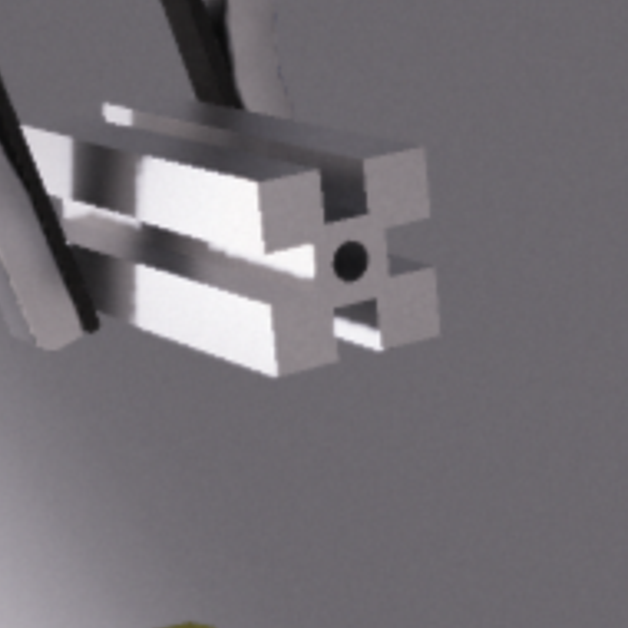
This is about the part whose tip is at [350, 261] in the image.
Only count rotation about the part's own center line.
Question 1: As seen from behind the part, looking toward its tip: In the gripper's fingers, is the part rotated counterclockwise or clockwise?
counterclockwise
